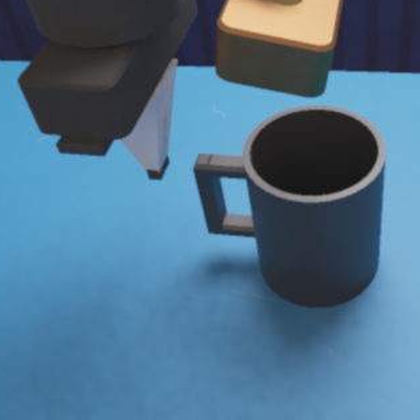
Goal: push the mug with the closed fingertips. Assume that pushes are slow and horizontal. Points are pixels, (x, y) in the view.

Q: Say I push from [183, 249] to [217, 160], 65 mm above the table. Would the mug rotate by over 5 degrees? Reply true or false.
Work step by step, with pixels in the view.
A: In the view, it goes mostly up.
The center of mass is at [306, 213]. Projected to the push's height, it's at [303, 178].
The push's line passes left of the center of mass.
Pushing up, left of the center of mass, turns it clockwise.
Answer: true
